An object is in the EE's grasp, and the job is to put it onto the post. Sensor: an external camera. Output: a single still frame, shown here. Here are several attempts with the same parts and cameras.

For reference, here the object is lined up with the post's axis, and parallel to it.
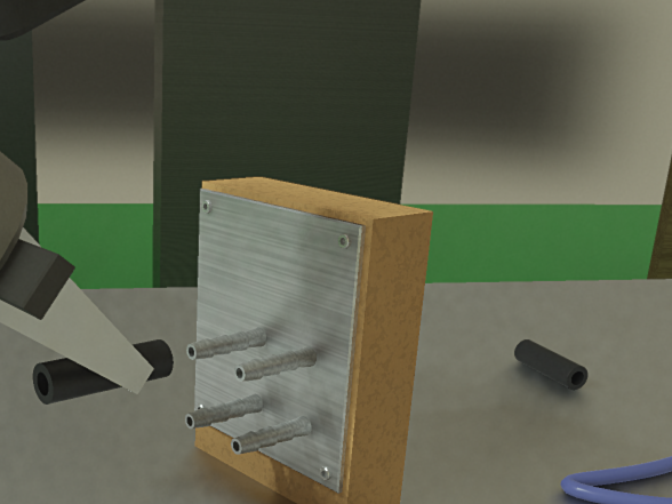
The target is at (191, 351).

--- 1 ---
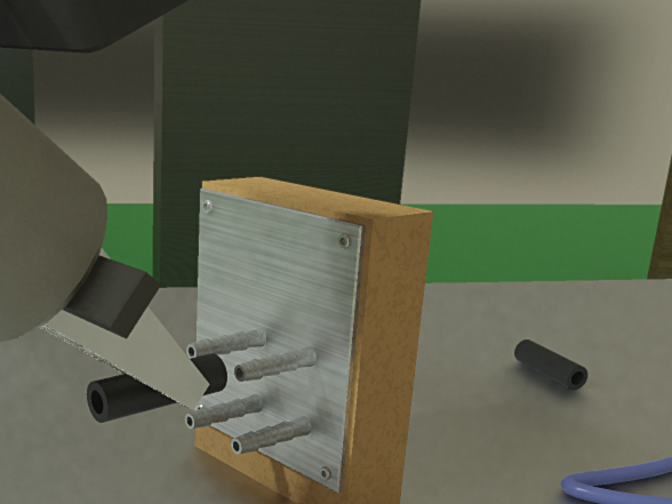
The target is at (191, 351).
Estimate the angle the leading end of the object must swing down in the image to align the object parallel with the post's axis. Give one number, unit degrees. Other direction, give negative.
1
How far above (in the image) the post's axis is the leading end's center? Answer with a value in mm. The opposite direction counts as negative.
-8
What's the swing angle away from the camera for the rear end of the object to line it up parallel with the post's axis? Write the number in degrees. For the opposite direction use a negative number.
-2

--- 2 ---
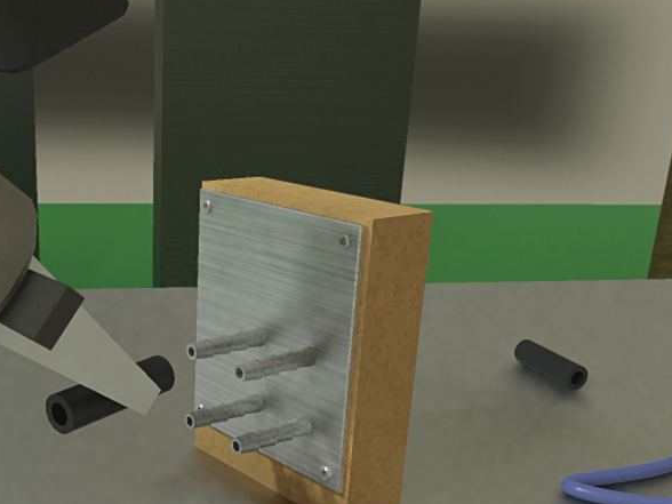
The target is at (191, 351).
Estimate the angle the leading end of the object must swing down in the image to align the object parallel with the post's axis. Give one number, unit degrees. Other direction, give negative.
7
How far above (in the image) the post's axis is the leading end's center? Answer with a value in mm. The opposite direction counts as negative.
-5
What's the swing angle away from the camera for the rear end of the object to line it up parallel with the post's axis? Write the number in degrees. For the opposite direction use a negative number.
9

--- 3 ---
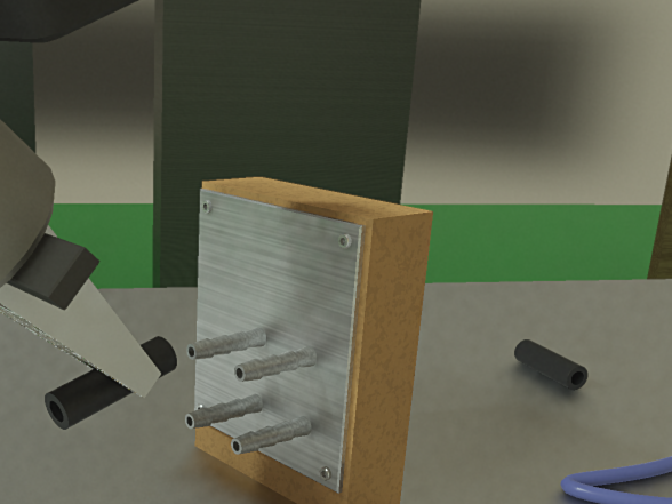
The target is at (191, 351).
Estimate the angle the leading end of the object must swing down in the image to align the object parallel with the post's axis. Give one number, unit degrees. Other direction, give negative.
14
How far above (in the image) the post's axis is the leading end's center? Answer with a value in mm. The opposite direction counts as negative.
1
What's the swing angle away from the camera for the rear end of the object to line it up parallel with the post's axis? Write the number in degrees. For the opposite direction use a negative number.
-3

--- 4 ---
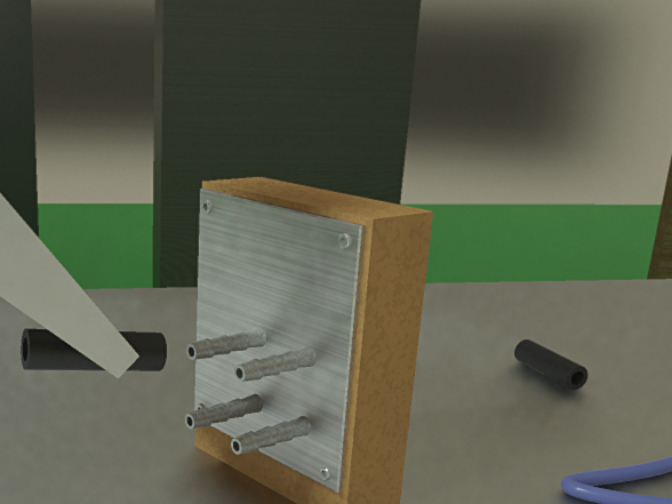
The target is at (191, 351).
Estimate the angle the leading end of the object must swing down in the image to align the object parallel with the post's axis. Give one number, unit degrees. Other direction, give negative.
-12
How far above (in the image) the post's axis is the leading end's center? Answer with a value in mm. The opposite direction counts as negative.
2
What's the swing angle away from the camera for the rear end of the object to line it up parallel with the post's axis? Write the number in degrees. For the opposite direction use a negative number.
-12

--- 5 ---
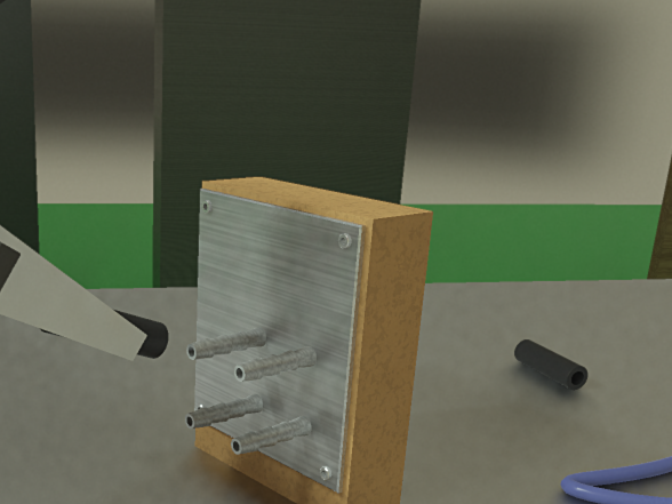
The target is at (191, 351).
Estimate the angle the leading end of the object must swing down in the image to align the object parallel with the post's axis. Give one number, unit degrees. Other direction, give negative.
-20
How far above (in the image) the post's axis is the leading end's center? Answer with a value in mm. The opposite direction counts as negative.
6
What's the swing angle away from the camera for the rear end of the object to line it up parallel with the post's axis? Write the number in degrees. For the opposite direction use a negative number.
9

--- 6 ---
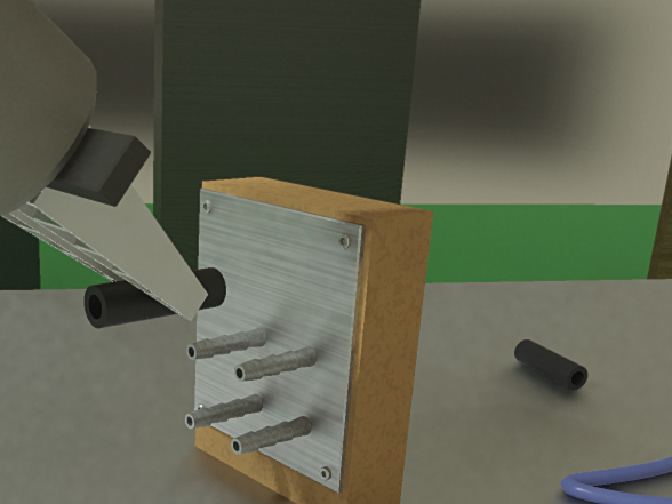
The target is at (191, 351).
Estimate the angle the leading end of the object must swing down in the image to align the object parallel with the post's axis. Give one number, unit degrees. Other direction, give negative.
0
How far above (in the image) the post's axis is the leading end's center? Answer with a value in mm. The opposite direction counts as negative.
19
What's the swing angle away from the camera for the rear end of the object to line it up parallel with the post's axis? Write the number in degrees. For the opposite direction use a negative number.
0
